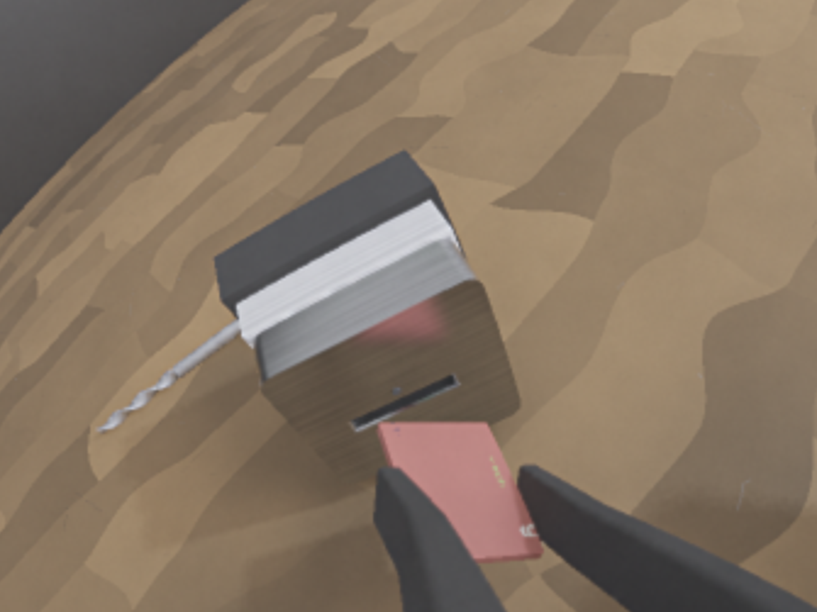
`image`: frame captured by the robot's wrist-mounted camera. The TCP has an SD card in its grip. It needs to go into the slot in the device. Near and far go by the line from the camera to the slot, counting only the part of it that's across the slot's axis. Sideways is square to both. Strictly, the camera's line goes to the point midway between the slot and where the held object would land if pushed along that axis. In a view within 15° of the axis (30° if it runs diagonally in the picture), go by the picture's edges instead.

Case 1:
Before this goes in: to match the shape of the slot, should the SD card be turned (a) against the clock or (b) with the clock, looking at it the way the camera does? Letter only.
a
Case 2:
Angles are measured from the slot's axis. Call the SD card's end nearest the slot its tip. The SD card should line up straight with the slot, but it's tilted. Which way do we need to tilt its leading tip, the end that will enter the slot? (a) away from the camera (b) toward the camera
b
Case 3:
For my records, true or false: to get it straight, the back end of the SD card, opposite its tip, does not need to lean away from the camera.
False
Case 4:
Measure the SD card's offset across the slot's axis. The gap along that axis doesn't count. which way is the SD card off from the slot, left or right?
right
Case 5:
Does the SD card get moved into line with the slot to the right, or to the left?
left
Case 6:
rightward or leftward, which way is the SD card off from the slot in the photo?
rightward
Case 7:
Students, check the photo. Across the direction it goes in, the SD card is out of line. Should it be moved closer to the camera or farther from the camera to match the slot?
Farther
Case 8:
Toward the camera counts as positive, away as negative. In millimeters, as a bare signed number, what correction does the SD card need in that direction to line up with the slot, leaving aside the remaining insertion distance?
-6.3
